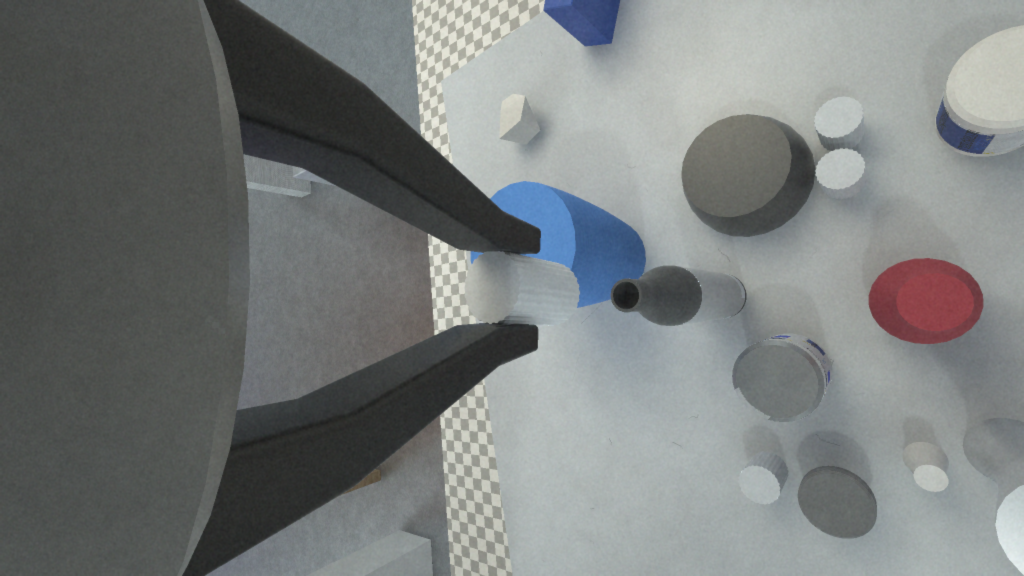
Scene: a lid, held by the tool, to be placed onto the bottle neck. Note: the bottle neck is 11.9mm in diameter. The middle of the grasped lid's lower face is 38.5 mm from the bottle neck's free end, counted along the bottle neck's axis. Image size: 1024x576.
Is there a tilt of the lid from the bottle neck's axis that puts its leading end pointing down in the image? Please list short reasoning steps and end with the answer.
Leading end at (552, 294)
20 mm back along its center line: (508, 288)
If it were straight, that would be at (510, 293)
The difference has a component of 5.0 px up in the image
At about 3.88 px/mm, that's 5.0 / 3.88 = 1.3 mm
Its tail end leans asin(1.3 / 20) = 4° that way, so its leading end points down in the image
Answer: Yes

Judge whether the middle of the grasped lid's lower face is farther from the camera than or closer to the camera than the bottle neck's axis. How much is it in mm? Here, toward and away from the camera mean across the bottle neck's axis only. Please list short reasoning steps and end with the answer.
Leading end at (552, 294), bottle neck at (625, 295)
Gap along the axis ≈ 38.5 mm
Pushed straight on, it lands at (611, 294)
Its miss has a component of 14.6 px farther from the camera
Scale that way ≈ 2.64 px/mm
Offset = 14.6 / 2.64 = 5.5 mm
Answer: 5.5 mm farther
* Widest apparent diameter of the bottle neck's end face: 34 px
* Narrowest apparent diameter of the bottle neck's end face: 32 px
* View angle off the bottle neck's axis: 24°
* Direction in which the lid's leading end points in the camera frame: [0.63, 0.08, 0.77]
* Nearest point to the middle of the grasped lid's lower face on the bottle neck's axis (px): (568, 295)
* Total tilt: 4°
